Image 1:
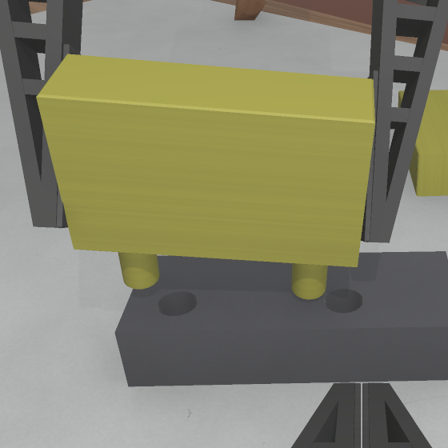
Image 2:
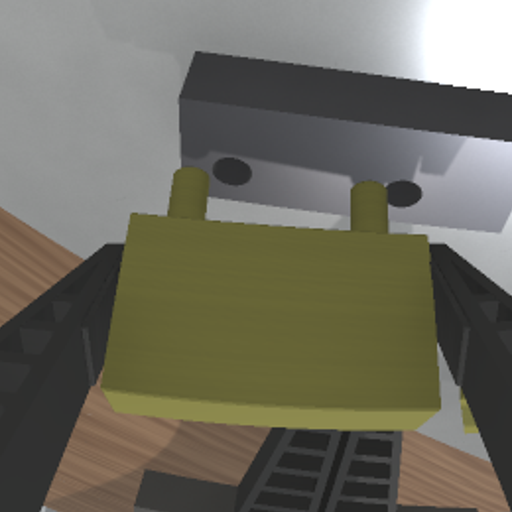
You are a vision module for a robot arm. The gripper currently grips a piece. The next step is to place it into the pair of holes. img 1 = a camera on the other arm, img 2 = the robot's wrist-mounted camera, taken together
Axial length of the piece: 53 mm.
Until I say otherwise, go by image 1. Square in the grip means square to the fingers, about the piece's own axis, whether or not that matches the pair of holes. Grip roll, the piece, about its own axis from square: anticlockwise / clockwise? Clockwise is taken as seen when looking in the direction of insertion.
clockwise
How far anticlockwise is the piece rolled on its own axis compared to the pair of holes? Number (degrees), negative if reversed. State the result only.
-1
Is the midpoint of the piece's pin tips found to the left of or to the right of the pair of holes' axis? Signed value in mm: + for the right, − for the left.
-7.8
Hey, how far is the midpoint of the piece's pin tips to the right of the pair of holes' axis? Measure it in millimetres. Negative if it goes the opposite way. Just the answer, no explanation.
-7.8
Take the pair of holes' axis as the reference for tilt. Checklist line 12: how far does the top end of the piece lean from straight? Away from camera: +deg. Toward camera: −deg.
-9°
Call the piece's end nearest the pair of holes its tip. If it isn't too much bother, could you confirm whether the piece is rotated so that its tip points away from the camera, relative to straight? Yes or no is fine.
Yes
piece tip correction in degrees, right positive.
3
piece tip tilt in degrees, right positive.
-3
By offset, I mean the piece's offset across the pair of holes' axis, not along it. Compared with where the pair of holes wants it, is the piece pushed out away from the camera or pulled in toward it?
Pushed out
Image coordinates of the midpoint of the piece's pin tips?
[225, 283]
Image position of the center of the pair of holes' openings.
[260, 302]
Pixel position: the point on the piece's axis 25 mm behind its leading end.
[221, 202]
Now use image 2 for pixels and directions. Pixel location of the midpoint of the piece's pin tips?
[280, 182]
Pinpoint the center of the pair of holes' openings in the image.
[317, 183]
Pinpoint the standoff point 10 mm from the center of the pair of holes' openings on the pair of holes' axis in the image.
[314, 216]
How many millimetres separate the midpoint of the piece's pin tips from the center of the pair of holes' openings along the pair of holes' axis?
3.7 mm
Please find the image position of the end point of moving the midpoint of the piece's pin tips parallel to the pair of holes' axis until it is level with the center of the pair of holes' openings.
[282, 171]
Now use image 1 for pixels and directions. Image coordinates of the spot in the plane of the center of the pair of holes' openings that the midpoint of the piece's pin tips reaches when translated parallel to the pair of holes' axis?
[227, 295]
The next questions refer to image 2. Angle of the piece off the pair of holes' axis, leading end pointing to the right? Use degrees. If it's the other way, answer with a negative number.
-5
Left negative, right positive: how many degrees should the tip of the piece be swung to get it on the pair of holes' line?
5°
